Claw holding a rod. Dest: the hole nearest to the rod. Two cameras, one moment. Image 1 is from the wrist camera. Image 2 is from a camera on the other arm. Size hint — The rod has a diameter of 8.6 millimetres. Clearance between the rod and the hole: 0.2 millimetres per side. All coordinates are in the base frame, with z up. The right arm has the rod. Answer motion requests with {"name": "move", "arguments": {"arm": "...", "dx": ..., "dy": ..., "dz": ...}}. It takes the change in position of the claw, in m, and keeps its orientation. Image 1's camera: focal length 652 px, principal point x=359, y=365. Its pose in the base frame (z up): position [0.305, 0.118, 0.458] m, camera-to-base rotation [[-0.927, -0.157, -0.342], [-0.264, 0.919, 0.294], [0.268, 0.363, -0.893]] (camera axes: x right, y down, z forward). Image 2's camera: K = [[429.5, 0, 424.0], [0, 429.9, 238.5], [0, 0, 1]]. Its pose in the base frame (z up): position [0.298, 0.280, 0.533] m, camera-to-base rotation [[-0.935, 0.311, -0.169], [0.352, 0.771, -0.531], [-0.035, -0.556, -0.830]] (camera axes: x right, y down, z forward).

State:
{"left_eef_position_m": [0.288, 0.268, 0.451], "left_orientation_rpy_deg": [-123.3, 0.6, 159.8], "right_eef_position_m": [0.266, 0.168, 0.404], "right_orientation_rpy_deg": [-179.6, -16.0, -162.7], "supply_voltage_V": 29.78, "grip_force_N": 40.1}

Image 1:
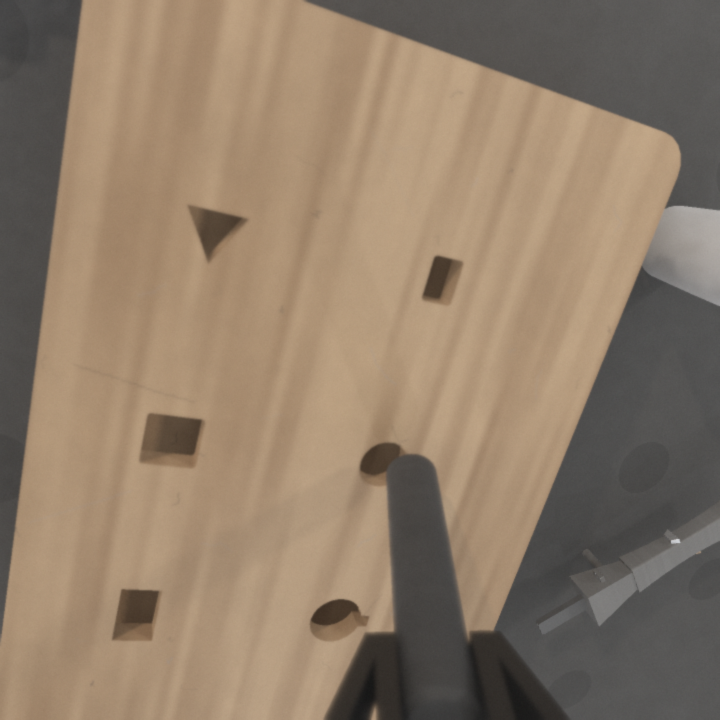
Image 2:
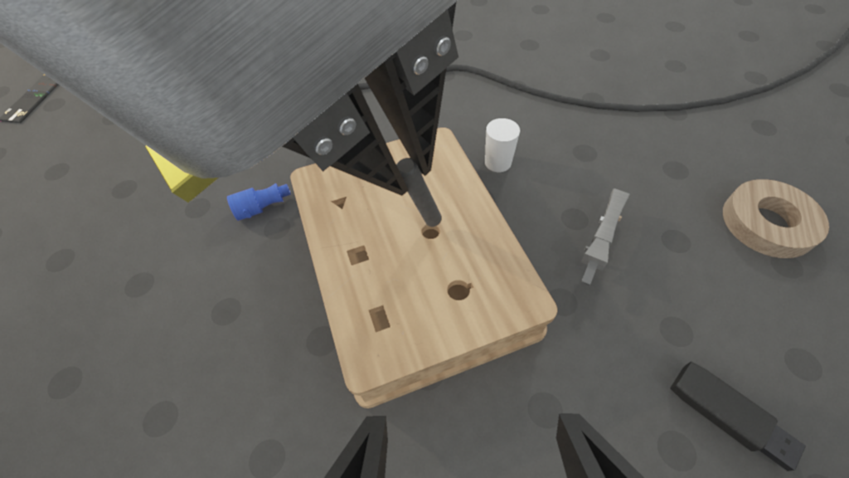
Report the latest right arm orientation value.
[-179.6, -16.0, -162.7]

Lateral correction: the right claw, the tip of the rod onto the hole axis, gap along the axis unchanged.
{"name": "move", "arguments": {"arm": "right", "dx": 0.002, "dy": 0.002, "dz": 0.000}}

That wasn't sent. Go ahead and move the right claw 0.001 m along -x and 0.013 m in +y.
{"name": "move", "arguments": {"arm": "right", "dx": -0.001, "dy": 0.013, "dz": 0.000}}
